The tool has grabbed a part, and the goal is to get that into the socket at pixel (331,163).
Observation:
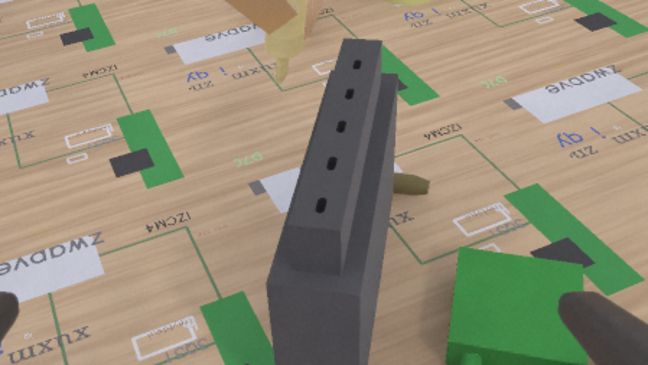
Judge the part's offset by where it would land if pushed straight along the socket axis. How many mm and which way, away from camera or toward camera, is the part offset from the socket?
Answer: 9 mm away from the camera.

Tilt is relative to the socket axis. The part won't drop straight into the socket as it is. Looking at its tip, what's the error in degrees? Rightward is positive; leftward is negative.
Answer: -7°

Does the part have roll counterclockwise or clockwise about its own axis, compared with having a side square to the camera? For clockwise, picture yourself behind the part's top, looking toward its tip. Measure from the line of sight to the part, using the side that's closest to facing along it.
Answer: clockwise

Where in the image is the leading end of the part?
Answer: [281, 77]

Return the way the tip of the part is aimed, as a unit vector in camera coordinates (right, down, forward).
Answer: [-0.06, 0.75, 0.66]

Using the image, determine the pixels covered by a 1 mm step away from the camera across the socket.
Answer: 1.9

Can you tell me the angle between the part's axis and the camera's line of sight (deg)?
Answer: 55°

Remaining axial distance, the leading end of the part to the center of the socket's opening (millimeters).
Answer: 29 mm

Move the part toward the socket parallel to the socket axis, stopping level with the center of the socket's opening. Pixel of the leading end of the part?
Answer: [286, 148]

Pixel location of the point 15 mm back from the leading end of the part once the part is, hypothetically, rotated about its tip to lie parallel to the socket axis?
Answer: [278, 36]
